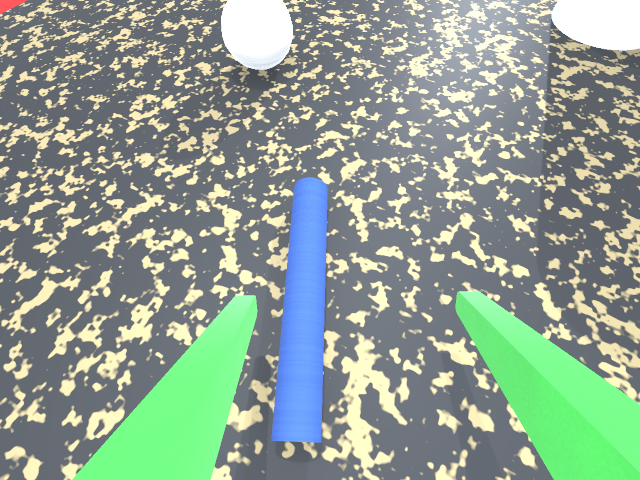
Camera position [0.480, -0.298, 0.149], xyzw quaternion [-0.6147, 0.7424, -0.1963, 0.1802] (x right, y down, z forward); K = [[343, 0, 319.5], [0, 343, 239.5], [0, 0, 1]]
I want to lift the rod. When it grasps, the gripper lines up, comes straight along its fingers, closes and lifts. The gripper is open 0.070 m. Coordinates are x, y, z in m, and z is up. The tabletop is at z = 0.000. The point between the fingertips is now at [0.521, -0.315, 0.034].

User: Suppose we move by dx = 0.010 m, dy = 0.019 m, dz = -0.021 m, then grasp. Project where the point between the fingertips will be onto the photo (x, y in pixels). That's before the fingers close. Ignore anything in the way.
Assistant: [302, 305]

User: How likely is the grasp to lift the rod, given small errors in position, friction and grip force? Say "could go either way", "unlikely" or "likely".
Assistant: likely

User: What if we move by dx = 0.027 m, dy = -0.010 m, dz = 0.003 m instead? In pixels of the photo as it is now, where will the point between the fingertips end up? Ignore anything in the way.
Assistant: [364, 229]

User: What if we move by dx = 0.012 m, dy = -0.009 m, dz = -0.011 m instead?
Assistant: [370, 279]
